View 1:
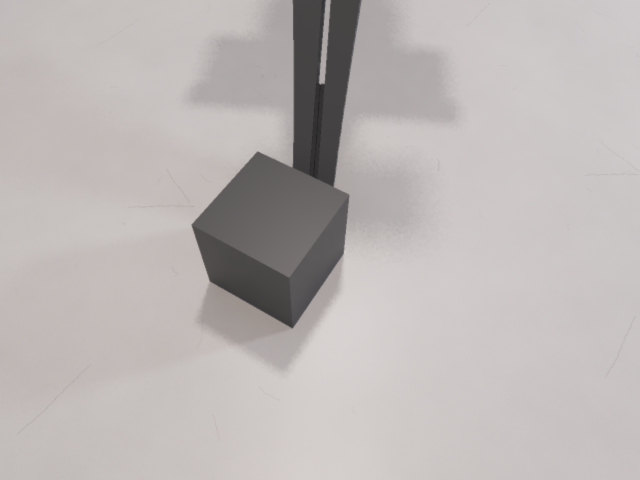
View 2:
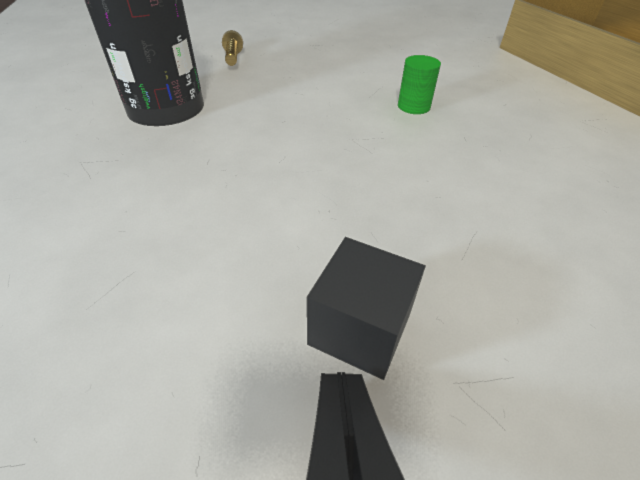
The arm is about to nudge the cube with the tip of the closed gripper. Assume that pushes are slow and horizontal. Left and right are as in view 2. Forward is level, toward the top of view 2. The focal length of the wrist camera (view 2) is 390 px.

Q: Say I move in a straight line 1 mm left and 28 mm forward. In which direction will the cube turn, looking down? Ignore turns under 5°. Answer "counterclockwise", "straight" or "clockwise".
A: clockwise
